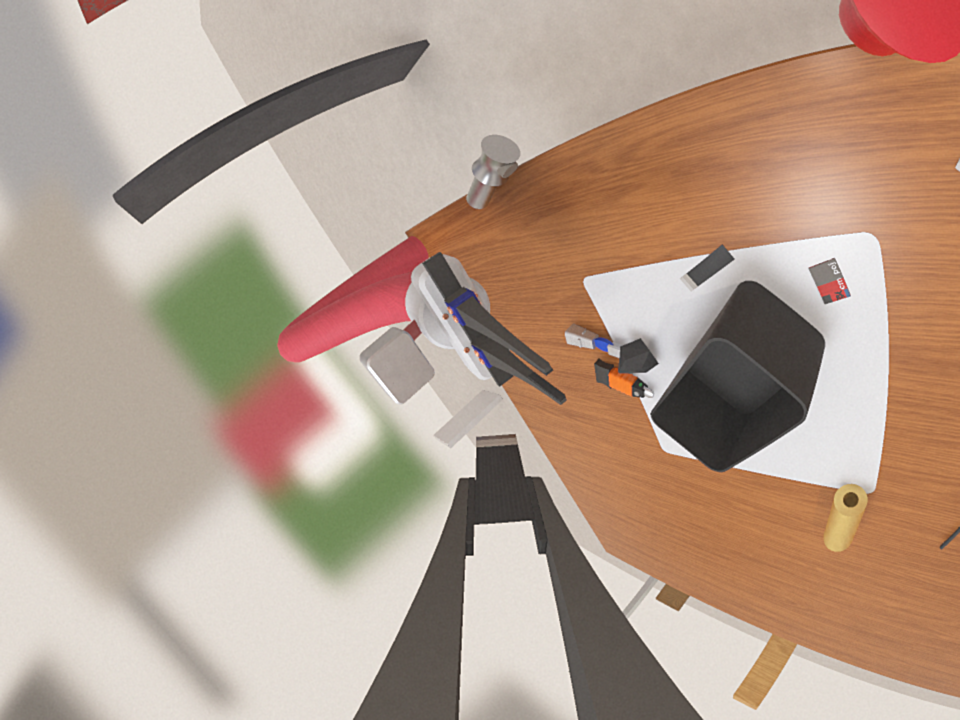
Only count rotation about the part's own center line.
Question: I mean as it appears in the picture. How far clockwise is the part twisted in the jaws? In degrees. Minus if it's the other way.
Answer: -4
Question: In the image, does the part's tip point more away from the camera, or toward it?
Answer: Away
